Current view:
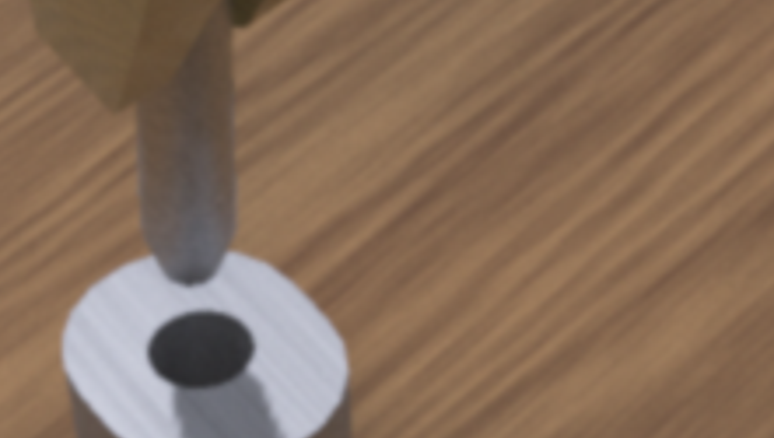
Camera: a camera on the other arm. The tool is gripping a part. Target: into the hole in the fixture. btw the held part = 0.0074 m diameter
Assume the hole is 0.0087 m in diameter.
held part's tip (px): (190, 263)
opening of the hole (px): (201, 349)
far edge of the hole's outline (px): (196, 310)
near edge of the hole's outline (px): (205, 388)
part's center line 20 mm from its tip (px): (183, 88)
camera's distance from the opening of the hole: 24.7 cm
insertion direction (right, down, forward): [0.03, 0.69, 0.72]
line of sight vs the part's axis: 40°
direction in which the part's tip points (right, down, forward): [-0.03, 0.63, 0.78]

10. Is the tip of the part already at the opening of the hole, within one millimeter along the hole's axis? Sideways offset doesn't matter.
no
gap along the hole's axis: 0.0082 m
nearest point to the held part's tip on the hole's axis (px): (192, 278)
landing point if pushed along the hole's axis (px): (198, 334)

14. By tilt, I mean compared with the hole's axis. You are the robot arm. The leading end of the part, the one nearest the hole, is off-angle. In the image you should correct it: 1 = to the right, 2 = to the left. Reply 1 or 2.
1

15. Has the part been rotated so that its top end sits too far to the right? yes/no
yes

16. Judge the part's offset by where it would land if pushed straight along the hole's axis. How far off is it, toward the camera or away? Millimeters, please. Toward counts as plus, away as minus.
-1.6 mm

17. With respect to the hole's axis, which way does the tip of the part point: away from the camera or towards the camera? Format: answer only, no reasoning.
away

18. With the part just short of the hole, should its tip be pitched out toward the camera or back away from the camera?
Out toward the camera
